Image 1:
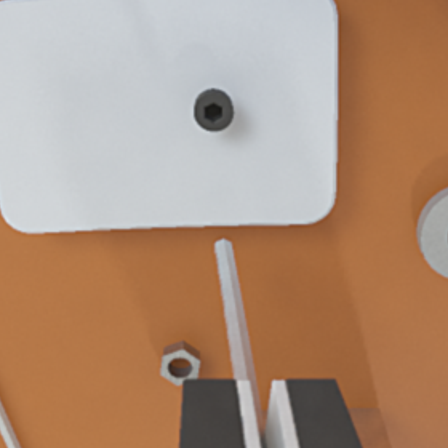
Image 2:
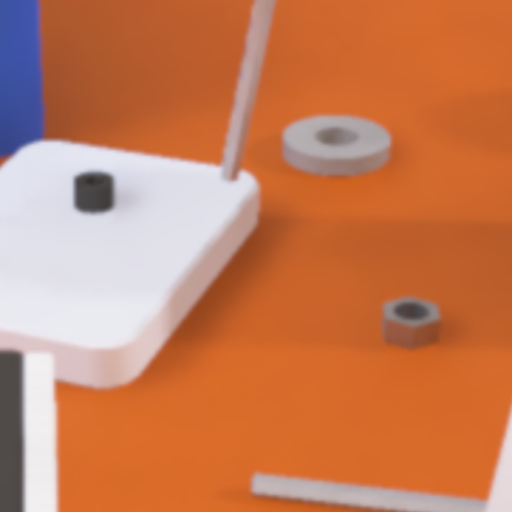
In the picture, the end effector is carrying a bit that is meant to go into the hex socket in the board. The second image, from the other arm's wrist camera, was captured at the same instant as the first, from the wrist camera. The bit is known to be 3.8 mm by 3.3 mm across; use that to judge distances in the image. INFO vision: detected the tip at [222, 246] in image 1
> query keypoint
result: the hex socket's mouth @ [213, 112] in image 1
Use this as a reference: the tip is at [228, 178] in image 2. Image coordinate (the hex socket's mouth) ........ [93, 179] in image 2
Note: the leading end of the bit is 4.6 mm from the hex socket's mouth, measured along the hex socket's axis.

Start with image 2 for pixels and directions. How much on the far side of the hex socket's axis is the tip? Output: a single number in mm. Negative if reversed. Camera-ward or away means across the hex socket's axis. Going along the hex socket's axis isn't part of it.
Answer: -9.7

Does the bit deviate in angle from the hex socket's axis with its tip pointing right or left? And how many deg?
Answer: left, 9.6 degrees

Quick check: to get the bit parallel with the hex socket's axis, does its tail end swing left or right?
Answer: left

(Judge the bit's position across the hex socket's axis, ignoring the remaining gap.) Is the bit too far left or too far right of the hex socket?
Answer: right

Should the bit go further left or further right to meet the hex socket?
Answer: left

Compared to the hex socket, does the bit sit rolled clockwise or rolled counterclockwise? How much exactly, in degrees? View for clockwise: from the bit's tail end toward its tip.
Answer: clockwise, 4.5 degrees

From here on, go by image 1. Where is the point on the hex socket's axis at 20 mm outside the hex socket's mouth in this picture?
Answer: [214, 135]

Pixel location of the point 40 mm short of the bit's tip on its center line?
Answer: [243, 367]

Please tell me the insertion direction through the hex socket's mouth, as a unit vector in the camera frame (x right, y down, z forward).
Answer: [0.08, -0.53, 0.84]

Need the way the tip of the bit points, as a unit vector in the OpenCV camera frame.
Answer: [0.00, -0.65, 0.76]

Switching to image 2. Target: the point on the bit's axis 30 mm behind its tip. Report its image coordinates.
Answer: [258, 31]

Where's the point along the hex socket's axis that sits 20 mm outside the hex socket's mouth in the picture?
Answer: [91, 86]

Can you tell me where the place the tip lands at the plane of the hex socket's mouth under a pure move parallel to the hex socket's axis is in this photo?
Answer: [228, 199]

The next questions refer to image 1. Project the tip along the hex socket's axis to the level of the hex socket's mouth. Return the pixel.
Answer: [222, 238]

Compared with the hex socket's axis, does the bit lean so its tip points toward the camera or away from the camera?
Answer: toward

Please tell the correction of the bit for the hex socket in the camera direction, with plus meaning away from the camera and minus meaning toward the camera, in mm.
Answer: -28.1 mm

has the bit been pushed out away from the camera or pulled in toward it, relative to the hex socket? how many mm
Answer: pushed out away from the camera, 28.1 mm
